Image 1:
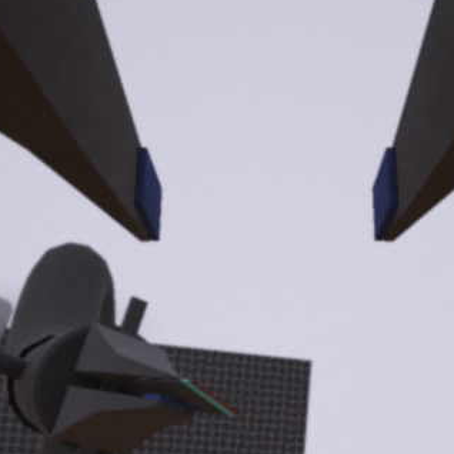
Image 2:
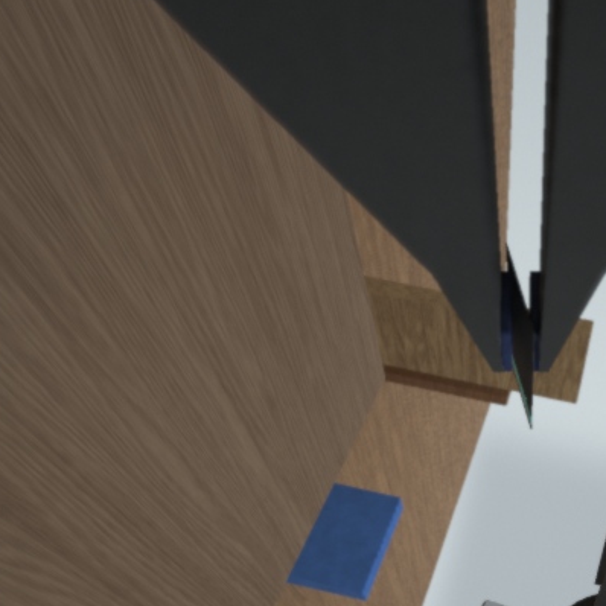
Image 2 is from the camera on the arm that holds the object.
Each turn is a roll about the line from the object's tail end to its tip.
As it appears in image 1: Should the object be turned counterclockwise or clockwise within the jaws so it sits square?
Counterclockwise
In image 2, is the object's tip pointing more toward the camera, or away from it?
Away
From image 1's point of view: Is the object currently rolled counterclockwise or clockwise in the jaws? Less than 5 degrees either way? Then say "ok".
Clockwise
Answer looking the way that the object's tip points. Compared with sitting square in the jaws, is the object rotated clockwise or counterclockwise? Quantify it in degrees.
Counterclockwise, 15.5 degrees
